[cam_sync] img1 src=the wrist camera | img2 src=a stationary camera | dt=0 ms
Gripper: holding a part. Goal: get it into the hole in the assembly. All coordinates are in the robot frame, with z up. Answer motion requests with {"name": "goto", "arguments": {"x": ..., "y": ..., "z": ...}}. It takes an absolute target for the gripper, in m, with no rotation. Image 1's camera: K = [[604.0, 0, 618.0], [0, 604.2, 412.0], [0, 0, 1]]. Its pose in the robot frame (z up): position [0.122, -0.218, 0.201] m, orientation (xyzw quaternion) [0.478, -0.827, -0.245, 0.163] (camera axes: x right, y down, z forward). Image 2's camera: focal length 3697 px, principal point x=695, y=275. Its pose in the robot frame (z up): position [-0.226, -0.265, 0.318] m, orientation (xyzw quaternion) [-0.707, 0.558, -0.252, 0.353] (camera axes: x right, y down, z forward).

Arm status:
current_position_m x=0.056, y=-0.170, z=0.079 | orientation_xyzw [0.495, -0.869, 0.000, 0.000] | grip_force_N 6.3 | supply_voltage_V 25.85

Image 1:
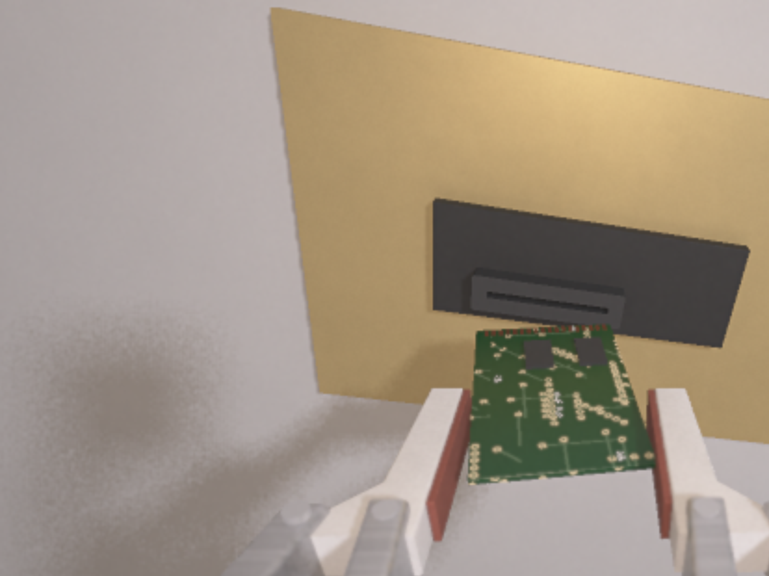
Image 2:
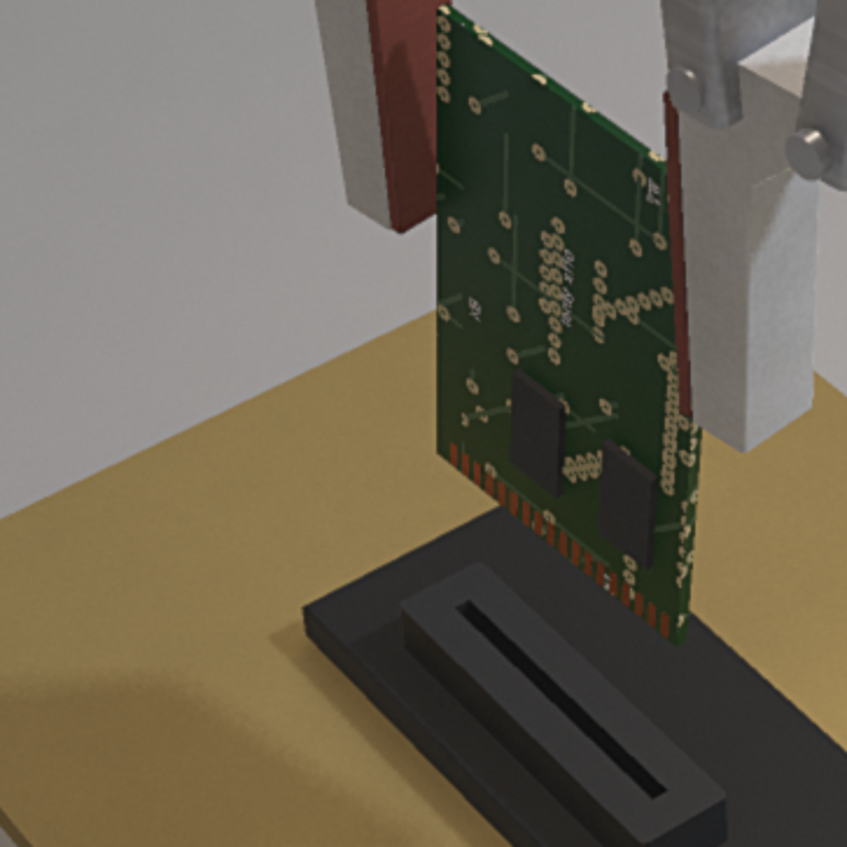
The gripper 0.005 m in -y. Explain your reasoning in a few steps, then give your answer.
Now at x=0.056, y=-0.170, z=0.079
Move by x=0.000, y=-0.005, z=0.000
x: 0.056 + 0.000 = 0.056
y: -0.170 - 0.005 = -0.175
z: 0.079 + 0.000 = 0.079
So: {"name": "goto", "arguments": {"x": 0.056, "y": -0.175, "z": 0.079}}

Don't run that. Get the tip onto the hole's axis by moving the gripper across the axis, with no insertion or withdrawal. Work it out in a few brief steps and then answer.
Now at x=0.056, y=-0.170, z=0.079
Move by x=-0.001, y=0.001, z=0.000
x: 0.056 - 0.001 = 0.055
y: -0.170 + 0.001 = -0.169
z: 0.079 + 0.000 = 0.079
So: {"name": "goto", "arguments": {"x": 0.055, "y": -0.169, "z": 0.079}}
